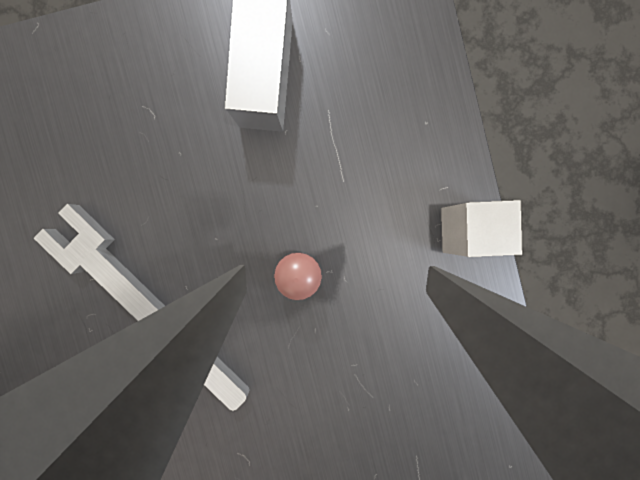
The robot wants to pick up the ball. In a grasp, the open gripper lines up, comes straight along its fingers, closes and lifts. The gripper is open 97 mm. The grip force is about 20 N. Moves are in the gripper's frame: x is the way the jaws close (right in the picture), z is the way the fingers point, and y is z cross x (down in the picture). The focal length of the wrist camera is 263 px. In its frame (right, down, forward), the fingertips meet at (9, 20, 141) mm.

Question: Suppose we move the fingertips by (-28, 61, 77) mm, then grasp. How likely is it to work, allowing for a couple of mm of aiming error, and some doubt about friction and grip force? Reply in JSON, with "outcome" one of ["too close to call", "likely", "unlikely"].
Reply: {"outcome": "unlikely"}

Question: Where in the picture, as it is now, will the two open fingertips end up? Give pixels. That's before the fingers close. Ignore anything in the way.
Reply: (241, 304) and (351, 304)

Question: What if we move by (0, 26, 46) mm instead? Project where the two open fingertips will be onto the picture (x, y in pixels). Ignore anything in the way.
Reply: (265, 284) and (398, 284)

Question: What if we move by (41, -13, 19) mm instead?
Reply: (322, 243) and (485, 244)

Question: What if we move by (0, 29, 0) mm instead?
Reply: (249, 324) and (420, 324)

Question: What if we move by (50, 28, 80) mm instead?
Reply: (331, 268) and (443, 269)

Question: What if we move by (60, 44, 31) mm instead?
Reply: (348, 317) and (487, 317)

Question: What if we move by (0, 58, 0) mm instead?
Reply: (253, 367) and (415, 367)

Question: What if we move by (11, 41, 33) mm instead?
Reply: (277, 312) and (416, 312)
